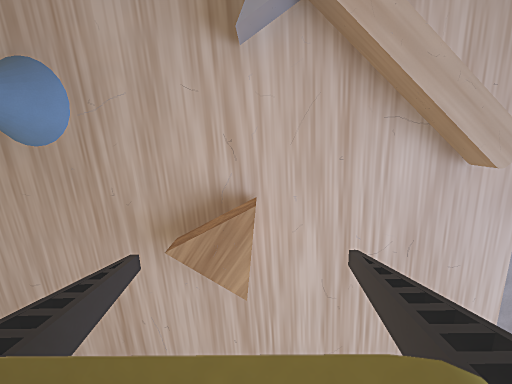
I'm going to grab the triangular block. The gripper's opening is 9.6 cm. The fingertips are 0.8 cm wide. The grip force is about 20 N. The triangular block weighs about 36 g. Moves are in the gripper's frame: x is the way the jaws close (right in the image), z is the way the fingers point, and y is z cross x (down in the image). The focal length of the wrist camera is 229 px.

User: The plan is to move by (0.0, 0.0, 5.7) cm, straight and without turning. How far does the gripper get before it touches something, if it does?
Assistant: All the way

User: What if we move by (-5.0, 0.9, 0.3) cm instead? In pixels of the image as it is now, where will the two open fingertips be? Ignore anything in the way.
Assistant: (46, 277) and (240, 273)

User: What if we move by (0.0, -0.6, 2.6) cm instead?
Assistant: (161, 228) and (331, 223)
